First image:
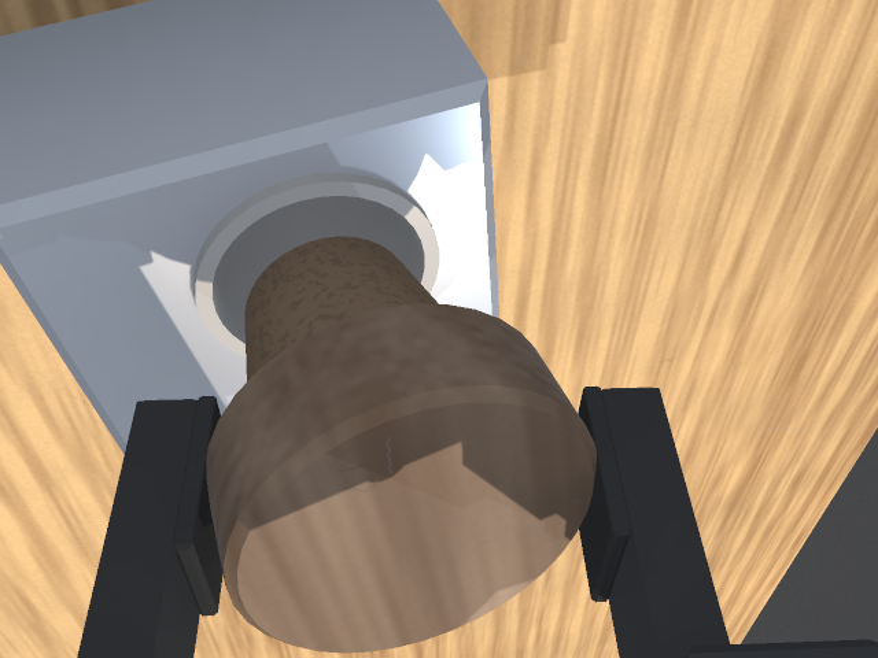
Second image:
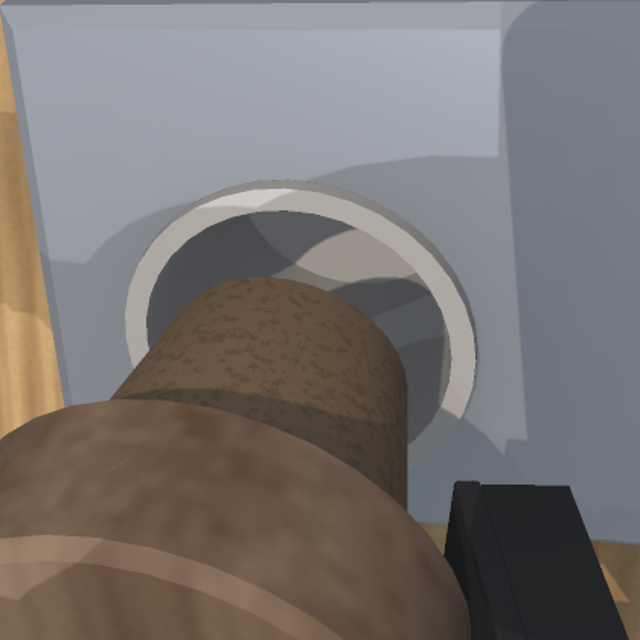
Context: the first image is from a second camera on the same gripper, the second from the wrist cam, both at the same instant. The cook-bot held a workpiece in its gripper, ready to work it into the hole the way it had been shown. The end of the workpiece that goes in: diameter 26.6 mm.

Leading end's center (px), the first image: (330, 308)
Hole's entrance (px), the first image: (321, 282)
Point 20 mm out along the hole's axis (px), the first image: (360, 401)
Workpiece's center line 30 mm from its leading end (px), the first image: (403, 486)
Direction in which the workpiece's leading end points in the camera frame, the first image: [-0.33, -0.62, 0.71]
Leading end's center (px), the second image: (284, 377)
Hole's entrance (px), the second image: (294, 348)
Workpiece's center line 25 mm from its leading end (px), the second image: (202, 608)
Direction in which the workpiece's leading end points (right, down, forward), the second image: [0.28, -0.55, 0.78]
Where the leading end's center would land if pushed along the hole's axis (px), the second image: (294, 348)
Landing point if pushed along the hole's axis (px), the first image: (321, 283)
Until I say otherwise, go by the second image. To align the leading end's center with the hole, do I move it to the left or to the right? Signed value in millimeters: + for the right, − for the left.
0.0
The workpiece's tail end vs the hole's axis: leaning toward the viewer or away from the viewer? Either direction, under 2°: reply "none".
Away
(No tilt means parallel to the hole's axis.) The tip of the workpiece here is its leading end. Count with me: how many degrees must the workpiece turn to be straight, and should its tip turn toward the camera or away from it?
7 degrees, away from the camera.
